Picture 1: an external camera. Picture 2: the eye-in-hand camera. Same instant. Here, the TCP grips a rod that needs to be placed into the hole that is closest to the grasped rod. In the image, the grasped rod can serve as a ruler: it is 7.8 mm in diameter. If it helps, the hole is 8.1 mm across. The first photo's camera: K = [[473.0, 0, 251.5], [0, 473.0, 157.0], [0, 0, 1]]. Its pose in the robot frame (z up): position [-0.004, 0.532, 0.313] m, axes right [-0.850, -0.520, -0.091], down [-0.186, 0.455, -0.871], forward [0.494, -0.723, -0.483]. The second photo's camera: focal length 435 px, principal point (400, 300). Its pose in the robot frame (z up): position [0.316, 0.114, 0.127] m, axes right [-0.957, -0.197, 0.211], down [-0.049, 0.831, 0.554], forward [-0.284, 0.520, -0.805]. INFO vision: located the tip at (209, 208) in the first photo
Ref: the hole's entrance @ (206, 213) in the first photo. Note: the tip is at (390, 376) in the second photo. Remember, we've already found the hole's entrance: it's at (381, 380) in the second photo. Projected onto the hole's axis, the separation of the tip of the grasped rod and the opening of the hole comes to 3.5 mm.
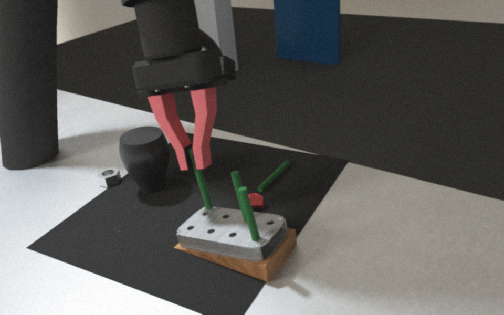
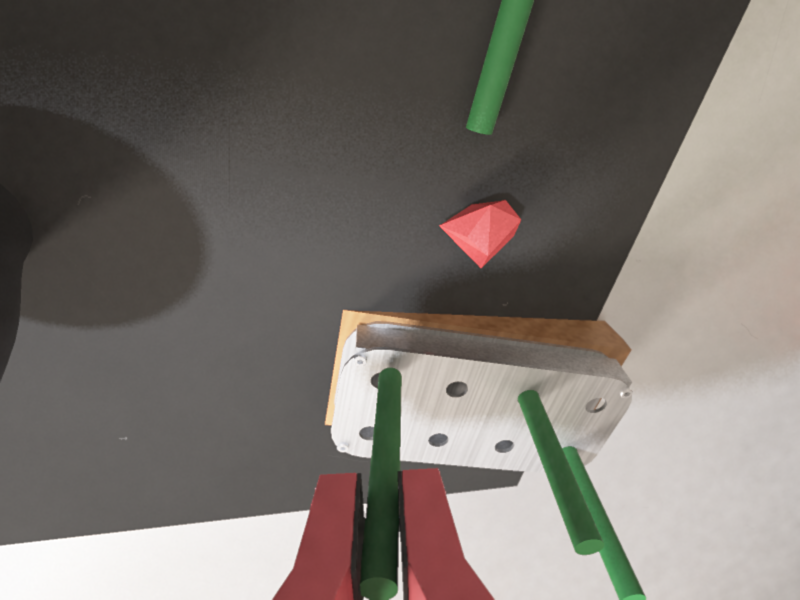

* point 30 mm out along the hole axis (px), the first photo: (198, 189)
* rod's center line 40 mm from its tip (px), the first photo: (199, 174)
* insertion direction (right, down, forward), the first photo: [0.23, 0.89, 0.39]
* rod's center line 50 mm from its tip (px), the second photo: (383, 506)
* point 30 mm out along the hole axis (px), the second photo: (383, 452)
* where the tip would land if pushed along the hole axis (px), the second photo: (390, 369)
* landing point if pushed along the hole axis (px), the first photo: (210, 211)

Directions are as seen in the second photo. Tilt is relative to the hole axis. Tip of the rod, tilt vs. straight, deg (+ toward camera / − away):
-6°

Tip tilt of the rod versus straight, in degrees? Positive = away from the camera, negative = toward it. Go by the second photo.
+6°

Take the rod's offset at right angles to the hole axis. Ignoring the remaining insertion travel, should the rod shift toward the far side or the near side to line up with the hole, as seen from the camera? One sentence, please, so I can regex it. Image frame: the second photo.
It should shift toward the far side.

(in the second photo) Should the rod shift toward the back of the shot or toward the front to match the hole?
Toward the back

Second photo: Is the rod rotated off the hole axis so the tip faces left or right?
right

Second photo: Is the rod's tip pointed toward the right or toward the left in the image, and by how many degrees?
Toward the right, 4°

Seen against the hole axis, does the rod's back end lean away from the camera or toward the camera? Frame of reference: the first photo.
away
